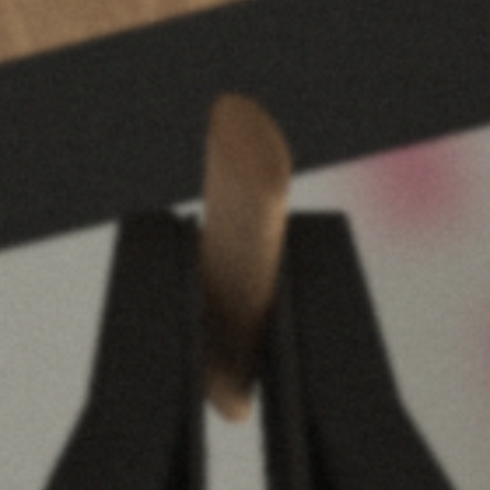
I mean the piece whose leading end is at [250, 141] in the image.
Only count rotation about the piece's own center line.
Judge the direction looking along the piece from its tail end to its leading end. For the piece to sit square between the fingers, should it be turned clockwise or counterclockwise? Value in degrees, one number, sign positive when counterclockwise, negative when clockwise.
15
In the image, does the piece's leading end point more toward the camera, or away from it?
Toward
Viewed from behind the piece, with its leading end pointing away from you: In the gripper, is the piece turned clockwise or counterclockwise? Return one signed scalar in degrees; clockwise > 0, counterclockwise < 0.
15
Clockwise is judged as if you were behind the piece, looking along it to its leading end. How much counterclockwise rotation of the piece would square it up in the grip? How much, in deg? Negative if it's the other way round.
15
